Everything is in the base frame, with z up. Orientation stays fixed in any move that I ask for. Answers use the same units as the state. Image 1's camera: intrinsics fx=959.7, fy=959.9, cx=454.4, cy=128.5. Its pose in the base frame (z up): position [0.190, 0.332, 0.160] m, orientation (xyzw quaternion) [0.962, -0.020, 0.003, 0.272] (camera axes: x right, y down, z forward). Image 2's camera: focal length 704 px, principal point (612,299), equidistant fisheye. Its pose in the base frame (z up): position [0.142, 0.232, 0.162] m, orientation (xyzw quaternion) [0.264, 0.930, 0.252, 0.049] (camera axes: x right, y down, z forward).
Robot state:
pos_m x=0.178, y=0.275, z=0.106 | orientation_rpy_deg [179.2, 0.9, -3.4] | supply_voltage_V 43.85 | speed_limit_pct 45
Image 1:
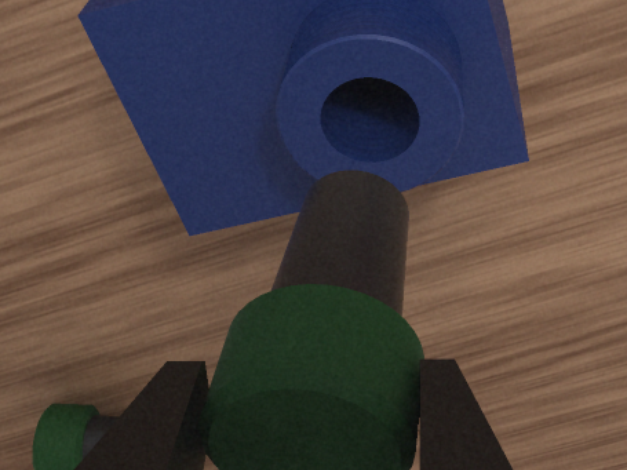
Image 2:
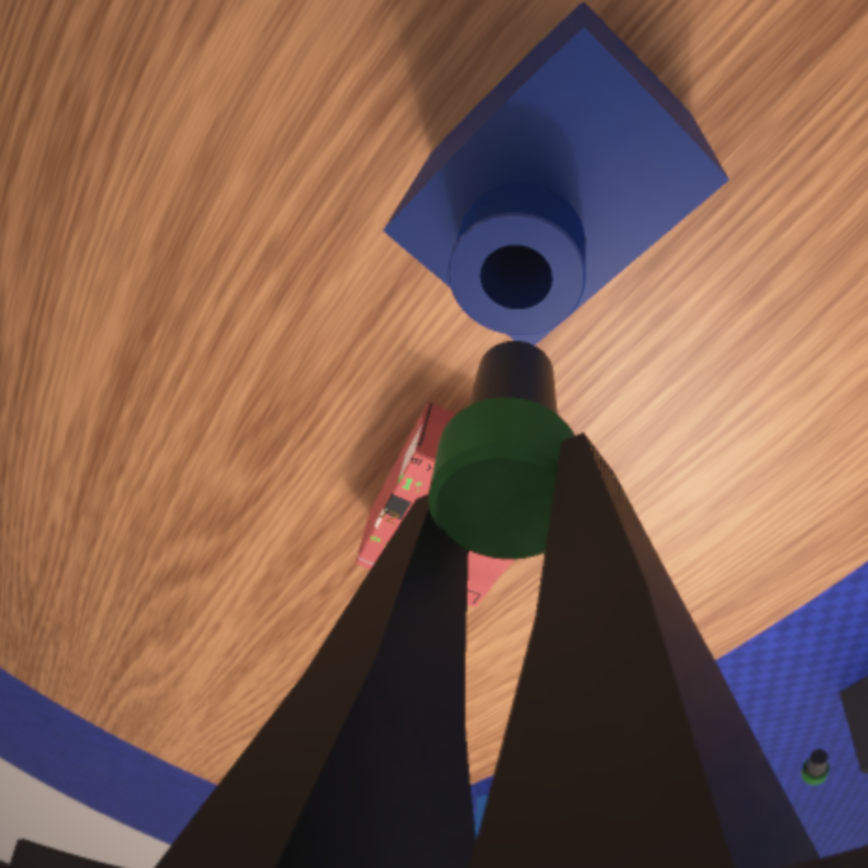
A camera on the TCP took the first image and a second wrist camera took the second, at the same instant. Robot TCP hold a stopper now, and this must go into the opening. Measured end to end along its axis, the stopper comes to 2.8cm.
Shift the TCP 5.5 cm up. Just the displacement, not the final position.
x=0.000, y=0.000, z=0.055
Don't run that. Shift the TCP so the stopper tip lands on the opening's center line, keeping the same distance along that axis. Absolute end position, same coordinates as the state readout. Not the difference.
x=0.178, y=0.272, z=0.106
